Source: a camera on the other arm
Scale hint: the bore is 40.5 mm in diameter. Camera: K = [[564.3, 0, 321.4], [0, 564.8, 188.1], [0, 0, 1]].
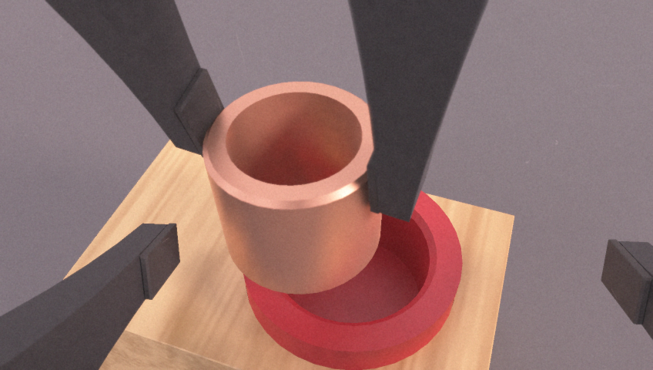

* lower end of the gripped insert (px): (303, 227)
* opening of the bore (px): (351, 248)
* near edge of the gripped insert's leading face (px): (300, 294)
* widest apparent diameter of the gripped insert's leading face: 154 px
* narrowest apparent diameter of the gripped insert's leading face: 121 px
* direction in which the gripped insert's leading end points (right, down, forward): [0.04, 0.67, 0.74]
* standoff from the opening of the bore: 10.6 mm
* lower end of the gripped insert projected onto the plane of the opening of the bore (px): (304, 252)
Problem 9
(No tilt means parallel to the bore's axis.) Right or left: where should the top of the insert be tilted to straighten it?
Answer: right
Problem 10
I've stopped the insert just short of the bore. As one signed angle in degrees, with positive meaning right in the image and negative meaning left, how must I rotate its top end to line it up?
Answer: 2°
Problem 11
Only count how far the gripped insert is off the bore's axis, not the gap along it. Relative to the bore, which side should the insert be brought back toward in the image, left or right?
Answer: Right
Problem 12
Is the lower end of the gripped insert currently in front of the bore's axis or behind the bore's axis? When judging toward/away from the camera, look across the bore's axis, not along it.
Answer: in front
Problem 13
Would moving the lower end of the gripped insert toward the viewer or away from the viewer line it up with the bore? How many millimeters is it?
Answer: away, 1.2 mm
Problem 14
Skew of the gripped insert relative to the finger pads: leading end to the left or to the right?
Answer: right
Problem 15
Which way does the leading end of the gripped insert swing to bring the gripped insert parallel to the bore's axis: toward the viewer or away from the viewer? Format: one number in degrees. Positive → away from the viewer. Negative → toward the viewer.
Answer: 1
